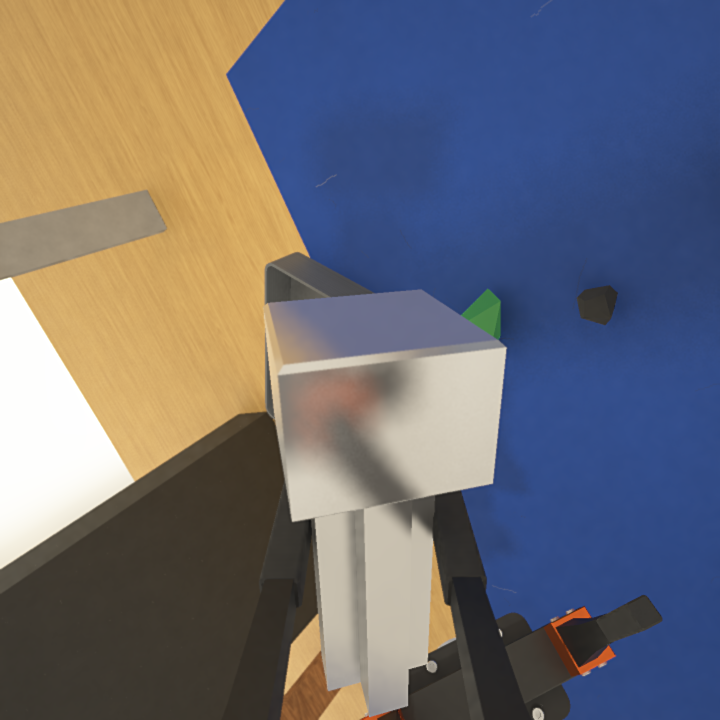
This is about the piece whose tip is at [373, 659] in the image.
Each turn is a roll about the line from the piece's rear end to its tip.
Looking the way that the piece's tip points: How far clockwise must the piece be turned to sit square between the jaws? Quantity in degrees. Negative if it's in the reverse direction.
15

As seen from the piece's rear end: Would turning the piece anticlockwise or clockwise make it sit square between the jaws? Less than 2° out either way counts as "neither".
Clockwise

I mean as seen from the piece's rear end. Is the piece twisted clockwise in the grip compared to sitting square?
No

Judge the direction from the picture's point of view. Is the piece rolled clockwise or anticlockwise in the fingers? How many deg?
Anticlockwise, 15°
